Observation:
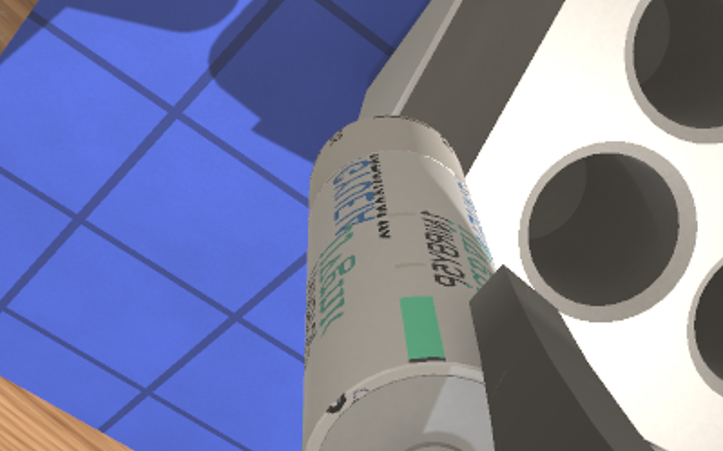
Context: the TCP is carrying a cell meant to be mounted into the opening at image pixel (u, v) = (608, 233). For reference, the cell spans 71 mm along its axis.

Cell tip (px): x=386, y=188

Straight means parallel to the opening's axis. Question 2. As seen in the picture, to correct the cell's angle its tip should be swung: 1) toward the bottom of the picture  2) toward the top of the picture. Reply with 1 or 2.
1

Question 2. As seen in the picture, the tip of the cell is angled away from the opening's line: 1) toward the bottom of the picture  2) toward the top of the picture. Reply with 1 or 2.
2
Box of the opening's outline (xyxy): [532, 155, 684, 309]
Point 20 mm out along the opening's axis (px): x=660, y=267
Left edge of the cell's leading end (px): x=309, y=187

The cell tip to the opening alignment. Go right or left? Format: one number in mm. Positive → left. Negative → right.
-33.3

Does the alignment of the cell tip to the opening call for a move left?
No
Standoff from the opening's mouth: 4.2 mm
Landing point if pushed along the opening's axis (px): x=382, y=182
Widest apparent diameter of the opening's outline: 159 px
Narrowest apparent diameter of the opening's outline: 147 px

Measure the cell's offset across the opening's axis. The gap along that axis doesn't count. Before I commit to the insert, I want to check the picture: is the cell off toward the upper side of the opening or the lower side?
It's off toward the upper side in the picture.
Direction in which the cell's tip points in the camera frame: [-0.05, -0.36, 0.93]
